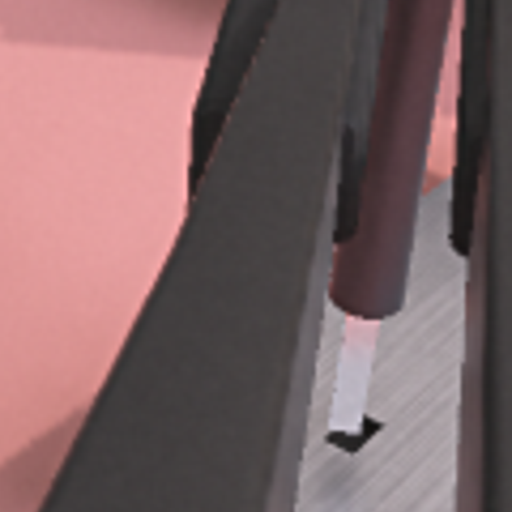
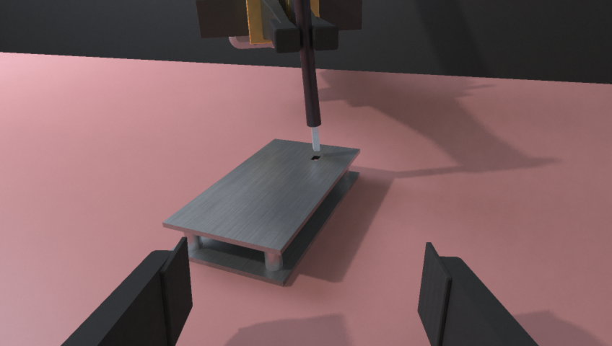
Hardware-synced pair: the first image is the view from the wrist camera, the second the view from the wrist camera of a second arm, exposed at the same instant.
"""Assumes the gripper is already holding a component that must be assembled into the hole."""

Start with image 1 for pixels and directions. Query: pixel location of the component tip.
[345, 416]
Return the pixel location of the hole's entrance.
[354, 432]
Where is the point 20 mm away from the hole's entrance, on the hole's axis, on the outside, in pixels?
[376, 203]
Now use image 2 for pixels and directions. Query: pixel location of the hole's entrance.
[315, 157]
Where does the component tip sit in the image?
[316, 149]
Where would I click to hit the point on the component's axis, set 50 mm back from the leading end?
[303, 13]
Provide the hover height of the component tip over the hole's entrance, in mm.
2.8 mm
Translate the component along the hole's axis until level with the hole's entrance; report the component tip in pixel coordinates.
[316, 155]
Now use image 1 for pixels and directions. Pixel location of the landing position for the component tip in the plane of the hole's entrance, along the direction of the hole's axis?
[342, 447]
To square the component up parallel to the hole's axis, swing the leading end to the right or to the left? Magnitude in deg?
right, 4 degrees
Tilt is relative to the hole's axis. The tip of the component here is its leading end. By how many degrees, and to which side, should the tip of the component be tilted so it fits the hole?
4° to the right
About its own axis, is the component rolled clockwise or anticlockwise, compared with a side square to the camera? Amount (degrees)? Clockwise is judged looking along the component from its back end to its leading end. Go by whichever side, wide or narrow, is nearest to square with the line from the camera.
Can't tell exactly from this view: probably between 21 degrees clockwise and 10 degrees anticlockwise. A closer look or another angle would help.
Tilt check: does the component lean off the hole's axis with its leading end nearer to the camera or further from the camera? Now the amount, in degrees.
nearer, 2 degrees
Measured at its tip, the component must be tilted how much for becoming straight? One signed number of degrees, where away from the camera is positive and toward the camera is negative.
+2°
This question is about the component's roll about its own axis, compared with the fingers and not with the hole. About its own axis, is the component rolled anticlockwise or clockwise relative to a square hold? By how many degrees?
Can't tell exactly from this view: probably between 24 degrees clockwise and 7 degrees anticlockwise. A closer look or another angle would help.
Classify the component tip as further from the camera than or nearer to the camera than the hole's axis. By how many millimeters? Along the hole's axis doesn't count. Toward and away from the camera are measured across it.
nearer, 1.8 mm
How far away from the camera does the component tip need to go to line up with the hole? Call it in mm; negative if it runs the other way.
1.8
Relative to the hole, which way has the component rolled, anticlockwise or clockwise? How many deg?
Hard to tell from this view: probably between 12 degrees anticlockwise and 42 degrees anticlockwise. I'd look again from closer, or from another side.
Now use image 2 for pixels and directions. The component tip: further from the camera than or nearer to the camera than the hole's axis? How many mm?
further, 1.9 mm
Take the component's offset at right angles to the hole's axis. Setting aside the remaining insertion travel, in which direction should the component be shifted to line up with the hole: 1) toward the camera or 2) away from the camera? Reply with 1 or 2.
1
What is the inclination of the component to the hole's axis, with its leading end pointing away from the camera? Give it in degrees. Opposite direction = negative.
2
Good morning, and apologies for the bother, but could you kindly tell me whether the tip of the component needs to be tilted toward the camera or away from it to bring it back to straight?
Toward
